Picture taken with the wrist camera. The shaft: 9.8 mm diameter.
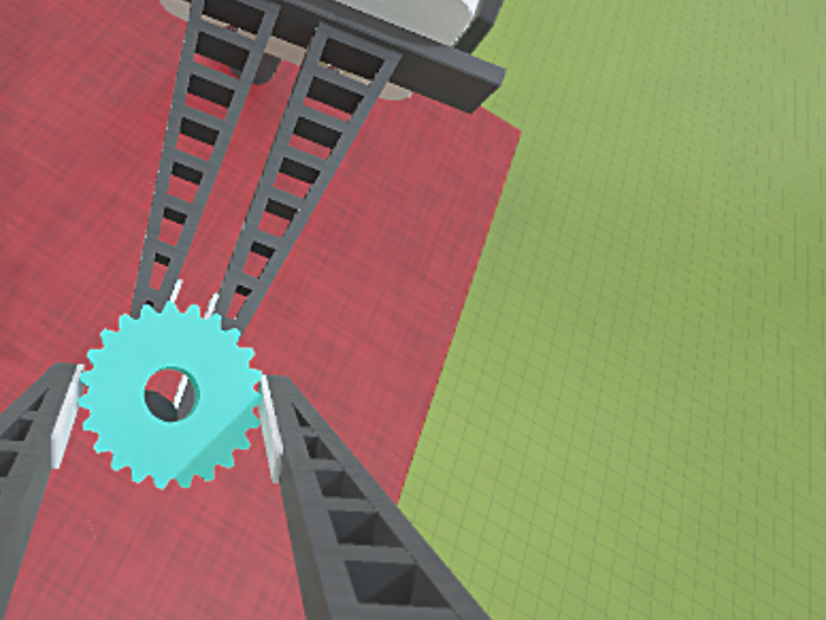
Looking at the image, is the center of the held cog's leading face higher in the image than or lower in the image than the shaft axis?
higher
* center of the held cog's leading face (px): (168, 396)
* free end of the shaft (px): (155, 417)
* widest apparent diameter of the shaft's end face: 46 px
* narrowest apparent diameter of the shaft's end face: 45 px
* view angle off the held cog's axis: 5°
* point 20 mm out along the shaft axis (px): (161, 416)
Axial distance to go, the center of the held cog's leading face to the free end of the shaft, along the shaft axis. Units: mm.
Unclear when looking along the axis: probably 0 to 17 mm. A side view would help.
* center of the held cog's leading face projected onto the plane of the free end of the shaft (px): (164, 398)
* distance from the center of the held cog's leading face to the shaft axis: 4.6 mm
